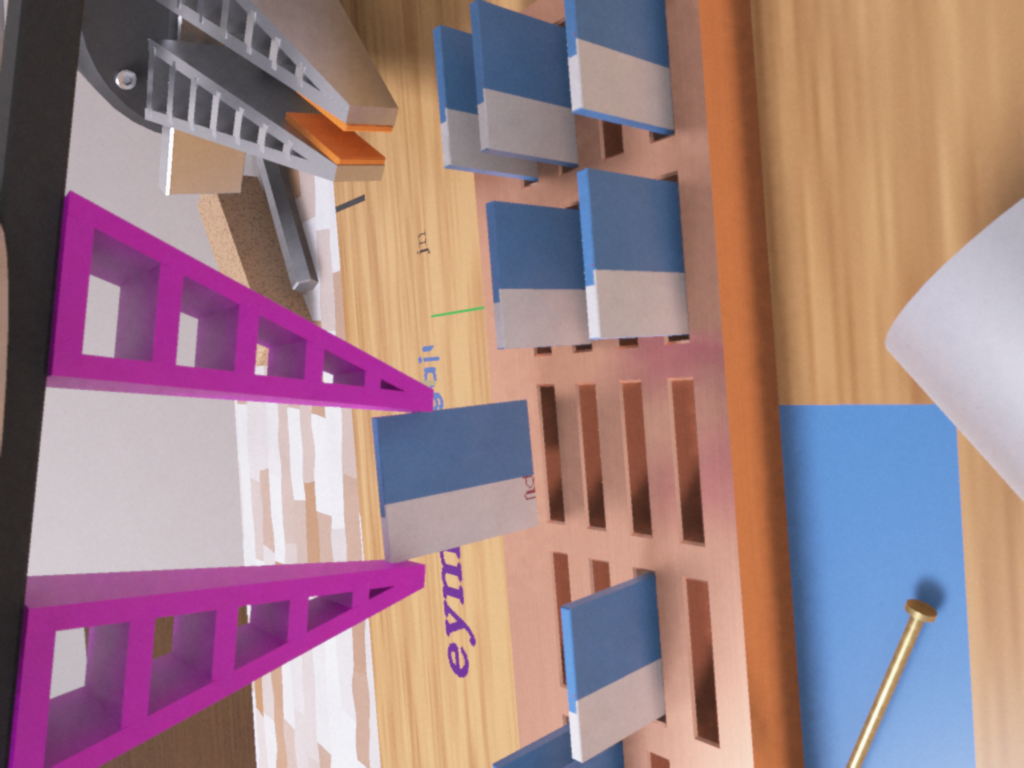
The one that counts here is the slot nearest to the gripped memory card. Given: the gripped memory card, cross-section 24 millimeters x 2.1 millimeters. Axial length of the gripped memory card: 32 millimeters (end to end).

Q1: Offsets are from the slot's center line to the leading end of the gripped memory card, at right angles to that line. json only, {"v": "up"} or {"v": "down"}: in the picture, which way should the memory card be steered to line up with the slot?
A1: {"v": "up"}
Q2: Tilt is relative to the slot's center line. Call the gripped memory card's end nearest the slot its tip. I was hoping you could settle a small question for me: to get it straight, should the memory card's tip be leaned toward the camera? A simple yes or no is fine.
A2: No
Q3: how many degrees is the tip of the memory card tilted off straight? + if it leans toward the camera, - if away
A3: +2.2°
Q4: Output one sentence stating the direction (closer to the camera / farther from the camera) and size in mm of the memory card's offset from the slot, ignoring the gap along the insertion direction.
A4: The memory card is 2 mm farther from the camera.
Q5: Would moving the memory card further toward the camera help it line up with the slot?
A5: Yes
